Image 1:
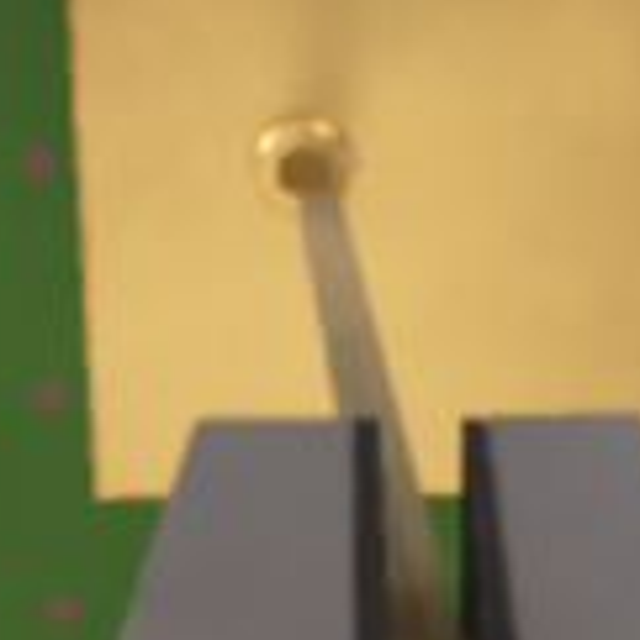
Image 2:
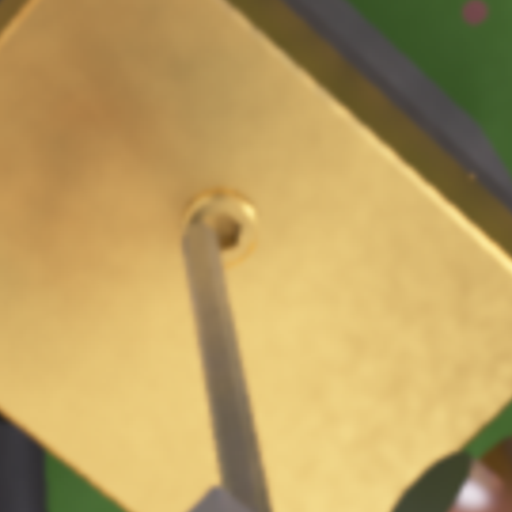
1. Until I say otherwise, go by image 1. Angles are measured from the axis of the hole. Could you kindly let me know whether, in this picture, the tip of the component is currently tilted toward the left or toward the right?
The tip is tilted toward the left.
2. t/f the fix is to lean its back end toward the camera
false
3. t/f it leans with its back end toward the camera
true
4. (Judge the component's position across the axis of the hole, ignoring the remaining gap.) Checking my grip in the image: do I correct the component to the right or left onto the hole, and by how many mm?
Left, 1 mm
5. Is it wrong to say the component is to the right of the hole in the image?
No
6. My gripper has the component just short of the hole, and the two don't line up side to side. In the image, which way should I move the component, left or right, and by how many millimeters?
Left, 1 mm
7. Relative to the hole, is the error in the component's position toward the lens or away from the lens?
Away from the lens
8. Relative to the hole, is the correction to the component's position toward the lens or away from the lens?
Toward the lens
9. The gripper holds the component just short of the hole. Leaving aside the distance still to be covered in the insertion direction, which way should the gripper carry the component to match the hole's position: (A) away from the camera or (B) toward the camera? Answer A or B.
B
